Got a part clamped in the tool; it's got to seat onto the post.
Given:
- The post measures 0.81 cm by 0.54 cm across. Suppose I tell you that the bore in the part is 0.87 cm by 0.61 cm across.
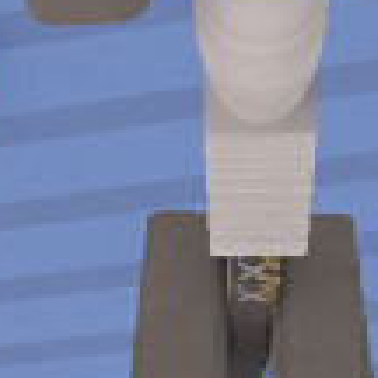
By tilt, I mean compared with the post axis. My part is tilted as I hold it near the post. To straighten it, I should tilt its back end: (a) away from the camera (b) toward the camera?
a
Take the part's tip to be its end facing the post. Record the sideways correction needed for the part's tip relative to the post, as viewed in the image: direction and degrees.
Left, 2°
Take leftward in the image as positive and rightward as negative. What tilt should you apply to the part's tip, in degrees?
2°
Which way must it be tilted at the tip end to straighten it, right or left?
left
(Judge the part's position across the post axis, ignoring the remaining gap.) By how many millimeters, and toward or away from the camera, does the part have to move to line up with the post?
1.3 mm away from the camera.
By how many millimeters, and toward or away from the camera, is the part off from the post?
1.3 mm toward the camera.
